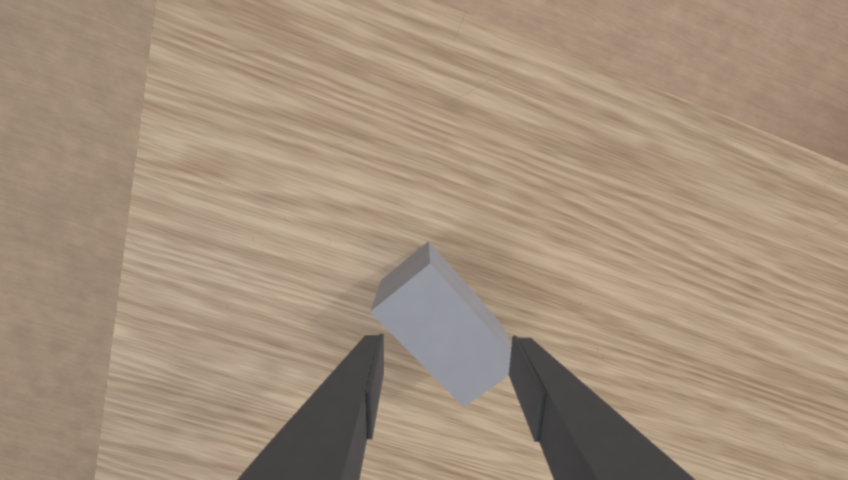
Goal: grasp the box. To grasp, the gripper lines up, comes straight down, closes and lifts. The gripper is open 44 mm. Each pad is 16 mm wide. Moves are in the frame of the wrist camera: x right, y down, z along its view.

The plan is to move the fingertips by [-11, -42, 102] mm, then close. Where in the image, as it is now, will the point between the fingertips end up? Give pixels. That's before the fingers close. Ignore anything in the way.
[419, 237]

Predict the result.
A finger catches its edge, and pushes it aside.

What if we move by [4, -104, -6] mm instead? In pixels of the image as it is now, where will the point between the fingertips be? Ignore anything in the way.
[459, 45]

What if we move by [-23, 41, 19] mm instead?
[388, 439]

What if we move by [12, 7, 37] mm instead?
[467, 342]

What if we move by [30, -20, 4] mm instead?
[529, 294]

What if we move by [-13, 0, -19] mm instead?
[406, 377]

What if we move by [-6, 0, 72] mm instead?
[428, 310]

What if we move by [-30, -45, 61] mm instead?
[383, 231]
